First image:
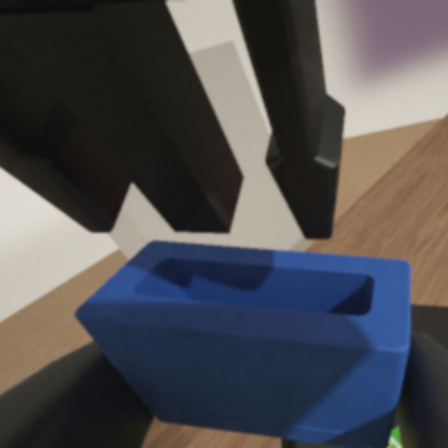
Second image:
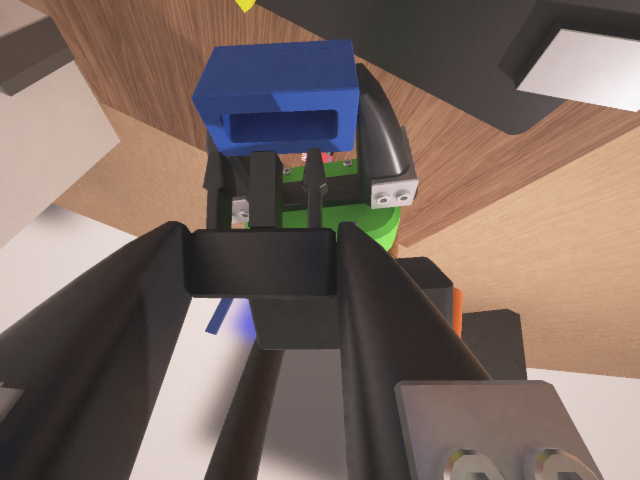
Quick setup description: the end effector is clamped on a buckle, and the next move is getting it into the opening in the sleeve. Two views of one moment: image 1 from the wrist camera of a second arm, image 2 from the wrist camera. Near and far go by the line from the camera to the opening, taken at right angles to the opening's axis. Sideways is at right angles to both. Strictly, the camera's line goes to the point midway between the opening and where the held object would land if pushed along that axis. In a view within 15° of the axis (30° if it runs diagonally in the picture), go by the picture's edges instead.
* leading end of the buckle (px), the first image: (212, 207)
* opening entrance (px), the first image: (256, 284)
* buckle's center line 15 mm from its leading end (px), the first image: (110, 43)
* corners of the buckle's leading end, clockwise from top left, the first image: (109, 178), (339, 181), (331, 240), (86, 232)
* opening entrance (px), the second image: (280, 127)
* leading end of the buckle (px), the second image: (267, 157)
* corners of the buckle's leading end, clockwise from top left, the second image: (207, 151), (320, 147), (322, 161), (223, 164)
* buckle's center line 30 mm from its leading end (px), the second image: (265, 276)
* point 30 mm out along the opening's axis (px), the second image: (269, 219)
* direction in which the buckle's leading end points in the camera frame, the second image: [0.00, -1.00, 0.08]
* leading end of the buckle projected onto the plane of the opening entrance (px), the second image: (271, 130)
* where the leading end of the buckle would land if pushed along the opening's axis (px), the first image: (236, 285)

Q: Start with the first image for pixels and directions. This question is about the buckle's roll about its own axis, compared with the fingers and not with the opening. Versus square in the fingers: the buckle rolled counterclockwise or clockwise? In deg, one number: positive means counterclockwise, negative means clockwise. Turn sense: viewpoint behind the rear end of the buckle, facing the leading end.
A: +5

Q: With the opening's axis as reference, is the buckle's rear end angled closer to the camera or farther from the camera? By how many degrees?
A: closer, 20°

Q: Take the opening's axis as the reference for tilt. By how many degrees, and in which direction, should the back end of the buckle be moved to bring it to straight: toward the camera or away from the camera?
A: 20°, away from the camera

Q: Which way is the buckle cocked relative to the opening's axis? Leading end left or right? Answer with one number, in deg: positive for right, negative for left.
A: +12

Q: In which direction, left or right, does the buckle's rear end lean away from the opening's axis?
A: left

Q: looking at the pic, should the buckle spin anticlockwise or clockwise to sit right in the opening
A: clockwise

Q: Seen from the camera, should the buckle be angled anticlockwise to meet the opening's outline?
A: No

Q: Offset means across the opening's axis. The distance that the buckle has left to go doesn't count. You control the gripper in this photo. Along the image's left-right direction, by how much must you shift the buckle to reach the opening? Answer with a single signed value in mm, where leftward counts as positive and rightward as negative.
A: -2.6 mm

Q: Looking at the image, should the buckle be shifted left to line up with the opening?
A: No

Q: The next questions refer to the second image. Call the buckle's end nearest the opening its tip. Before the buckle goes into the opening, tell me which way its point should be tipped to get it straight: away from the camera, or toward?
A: Away

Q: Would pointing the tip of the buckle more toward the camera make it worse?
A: Yes
